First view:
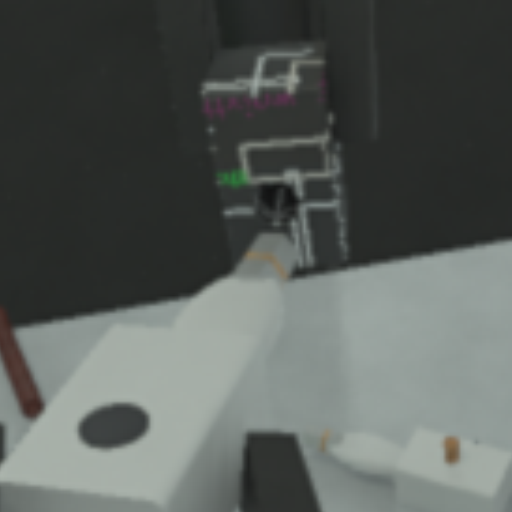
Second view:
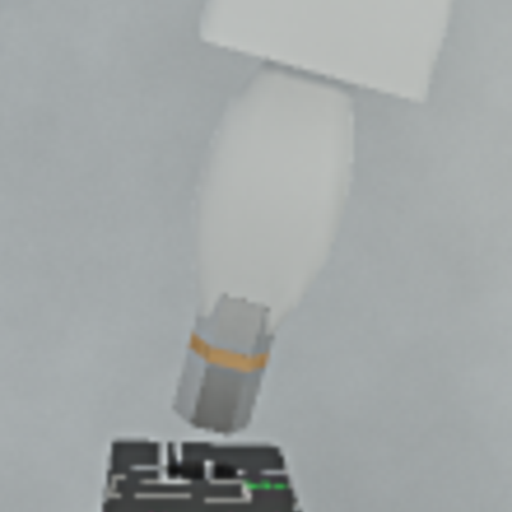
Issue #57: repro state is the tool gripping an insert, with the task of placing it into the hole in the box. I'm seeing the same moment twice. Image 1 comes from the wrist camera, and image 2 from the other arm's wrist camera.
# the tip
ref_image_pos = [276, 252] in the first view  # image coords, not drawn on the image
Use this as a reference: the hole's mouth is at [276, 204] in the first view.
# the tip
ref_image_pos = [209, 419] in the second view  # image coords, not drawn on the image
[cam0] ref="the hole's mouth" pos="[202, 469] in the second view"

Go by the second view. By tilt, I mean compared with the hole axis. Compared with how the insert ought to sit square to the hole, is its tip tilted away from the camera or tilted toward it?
Away from the camera
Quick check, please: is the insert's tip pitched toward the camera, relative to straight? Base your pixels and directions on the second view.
No
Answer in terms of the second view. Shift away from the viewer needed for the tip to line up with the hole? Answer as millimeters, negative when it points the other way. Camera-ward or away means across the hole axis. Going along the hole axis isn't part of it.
-6.5
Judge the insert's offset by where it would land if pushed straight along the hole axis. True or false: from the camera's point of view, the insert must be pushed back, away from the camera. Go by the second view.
False
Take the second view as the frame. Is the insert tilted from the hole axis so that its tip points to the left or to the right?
Left
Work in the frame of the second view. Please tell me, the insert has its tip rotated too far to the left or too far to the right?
Too far to the left.
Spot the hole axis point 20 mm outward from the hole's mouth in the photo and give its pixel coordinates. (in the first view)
[264, 279]
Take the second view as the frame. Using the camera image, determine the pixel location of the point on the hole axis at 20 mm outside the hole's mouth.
[212, 266]
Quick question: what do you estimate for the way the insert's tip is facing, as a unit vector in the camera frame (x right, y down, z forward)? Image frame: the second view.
[-0.28, 0.92, 0.26]
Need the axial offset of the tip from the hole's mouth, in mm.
3.7 mm
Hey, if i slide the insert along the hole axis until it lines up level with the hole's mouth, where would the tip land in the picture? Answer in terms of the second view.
[208, 454]
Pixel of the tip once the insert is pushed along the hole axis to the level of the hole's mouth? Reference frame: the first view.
[278, 239]
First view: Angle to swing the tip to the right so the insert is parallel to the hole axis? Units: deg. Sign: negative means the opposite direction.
-13
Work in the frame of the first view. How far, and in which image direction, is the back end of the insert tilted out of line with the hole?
13° to the left
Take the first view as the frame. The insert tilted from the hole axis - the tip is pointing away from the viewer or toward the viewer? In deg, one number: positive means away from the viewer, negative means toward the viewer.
4
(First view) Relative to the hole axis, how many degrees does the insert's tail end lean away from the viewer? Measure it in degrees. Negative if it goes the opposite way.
-4
